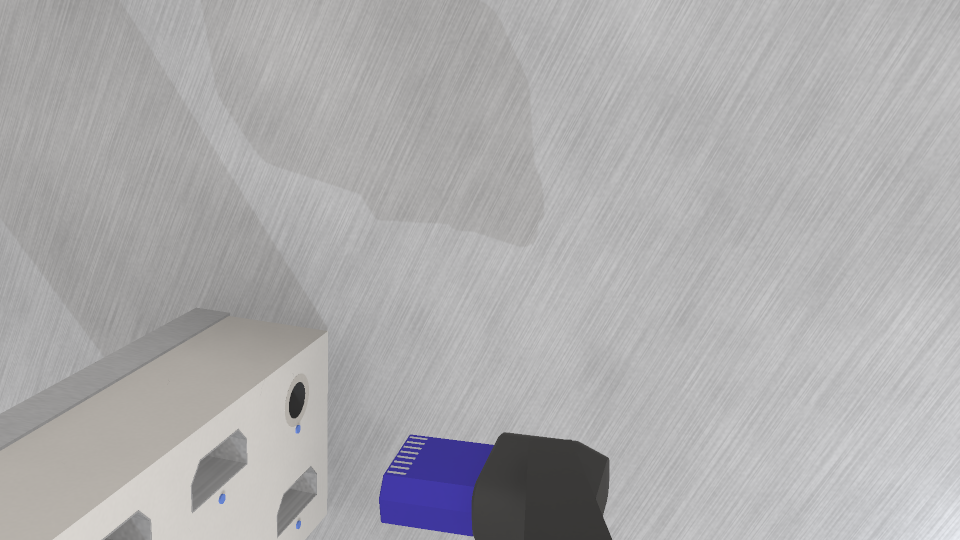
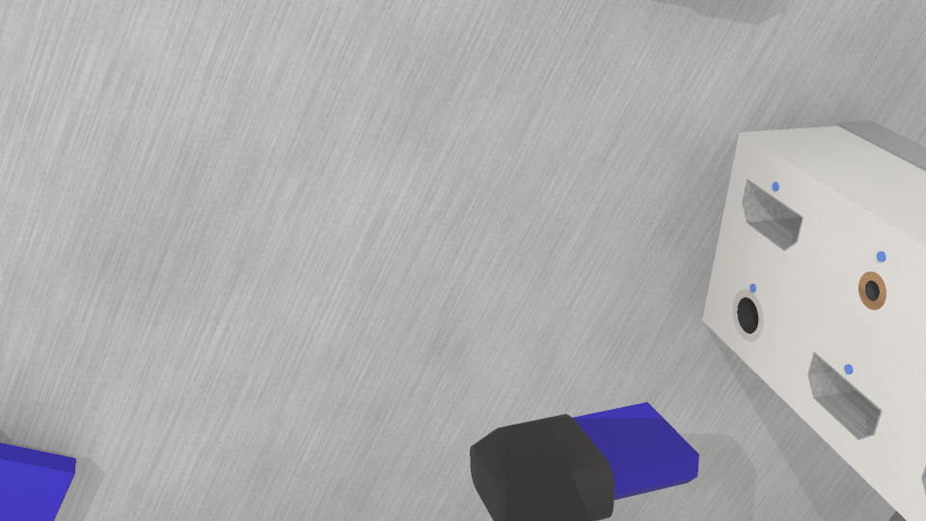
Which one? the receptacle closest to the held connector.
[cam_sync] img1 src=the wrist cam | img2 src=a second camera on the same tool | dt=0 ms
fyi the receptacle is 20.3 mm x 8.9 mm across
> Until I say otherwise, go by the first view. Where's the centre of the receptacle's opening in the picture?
[220, 465]
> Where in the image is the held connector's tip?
[398, 472]
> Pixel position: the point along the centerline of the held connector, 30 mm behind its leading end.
[555, 494]
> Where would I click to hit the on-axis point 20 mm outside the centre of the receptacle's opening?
[313, 484]
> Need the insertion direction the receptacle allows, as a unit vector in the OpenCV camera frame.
[-0.96, -0.12, 0.25]
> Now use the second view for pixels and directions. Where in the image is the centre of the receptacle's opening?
[840, 399]
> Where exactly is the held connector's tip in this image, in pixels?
[672, 444]
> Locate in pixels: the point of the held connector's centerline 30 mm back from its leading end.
[527, 477]
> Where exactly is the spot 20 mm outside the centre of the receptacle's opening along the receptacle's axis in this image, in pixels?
[755, 413]
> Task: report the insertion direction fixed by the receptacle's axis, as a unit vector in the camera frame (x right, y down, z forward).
[0.95, -0.10, 0.29]
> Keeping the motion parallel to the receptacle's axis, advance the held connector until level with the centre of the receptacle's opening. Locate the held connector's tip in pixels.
[831, 417]
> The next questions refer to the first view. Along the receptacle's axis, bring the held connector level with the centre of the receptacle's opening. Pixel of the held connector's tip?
[222, 439]
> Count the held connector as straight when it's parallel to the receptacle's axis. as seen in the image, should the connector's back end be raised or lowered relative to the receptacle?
it should be lowered.
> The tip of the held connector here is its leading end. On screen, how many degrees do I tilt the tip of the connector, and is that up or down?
3°, up
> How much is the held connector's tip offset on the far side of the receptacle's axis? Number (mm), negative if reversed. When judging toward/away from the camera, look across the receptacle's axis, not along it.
-1.8
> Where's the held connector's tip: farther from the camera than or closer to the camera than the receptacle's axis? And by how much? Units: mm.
Closer, 1.8 mm
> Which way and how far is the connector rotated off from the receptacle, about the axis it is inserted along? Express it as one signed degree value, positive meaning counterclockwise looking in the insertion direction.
+7°
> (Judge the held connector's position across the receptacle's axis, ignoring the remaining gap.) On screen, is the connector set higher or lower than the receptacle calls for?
higher
